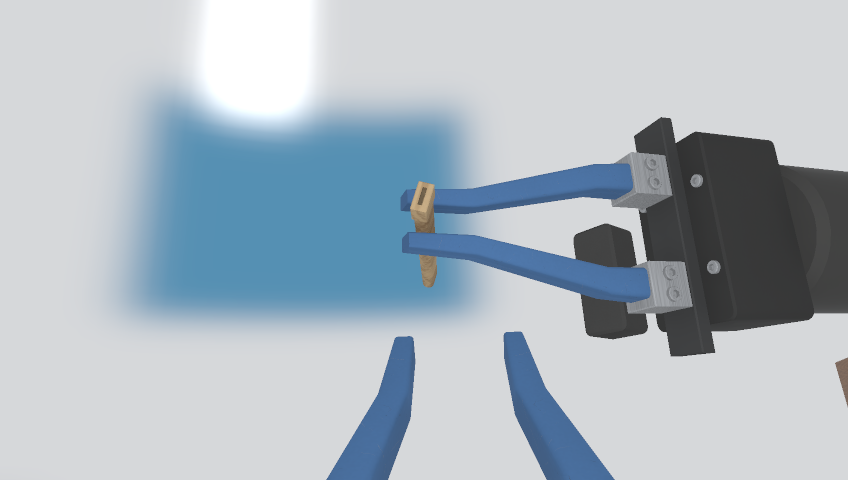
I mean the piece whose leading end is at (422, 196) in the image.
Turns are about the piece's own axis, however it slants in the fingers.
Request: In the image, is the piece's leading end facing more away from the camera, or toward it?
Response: toward
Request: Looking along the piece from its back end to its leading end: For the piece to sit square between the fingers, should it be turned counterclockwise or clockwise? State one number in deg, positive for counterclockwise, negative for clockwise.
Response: -18
